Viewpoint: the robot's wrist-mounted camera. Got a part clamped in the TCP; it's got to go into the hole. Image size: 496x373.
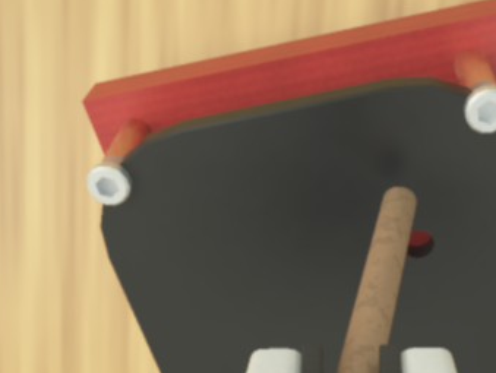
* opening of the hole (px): (418, 244)
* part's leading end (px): (399, 201)
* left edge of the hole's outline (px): (402, 246)
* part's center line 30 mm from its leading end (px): (365, 345)
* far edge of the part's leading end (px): (401, 215)
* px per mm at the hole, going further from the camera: 5.5
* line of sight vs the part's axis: 33 deg
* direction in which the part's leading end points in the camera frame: [0.19, -0.64, 0.74]
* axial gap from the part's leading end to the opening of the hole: 7.1 mm
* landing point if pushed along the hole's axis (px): (397, 178)
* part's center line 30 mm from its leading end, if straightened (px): (415, 331)

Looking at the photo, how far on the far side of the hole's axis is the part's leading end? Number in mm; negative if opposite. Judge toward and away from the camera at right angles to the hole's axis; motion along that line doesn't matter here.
-11.6

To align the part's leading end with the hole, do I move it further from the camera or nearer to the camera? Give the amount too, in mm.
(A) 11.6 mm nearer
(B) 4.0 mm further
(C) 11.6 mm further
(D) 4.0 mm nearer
C

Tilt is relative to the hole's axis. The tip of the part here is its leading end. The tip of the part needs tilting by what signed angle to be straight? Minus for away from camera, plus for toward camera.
-3°

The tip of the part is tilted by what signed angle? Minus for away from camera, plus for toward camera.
+3°
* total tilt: 11 deg
